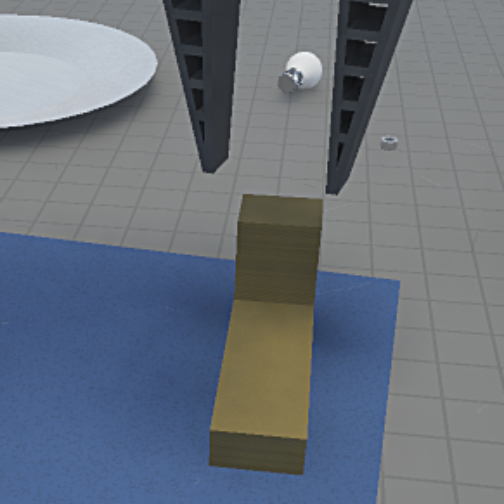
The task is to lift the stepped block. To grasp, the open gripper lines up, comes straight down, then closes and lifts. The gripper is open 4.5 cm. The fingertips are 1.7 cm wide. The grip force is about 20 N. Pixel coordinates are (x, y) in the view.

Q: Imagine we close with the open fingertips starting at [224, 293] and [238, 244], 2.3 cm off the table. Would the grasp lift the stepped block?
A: Yes
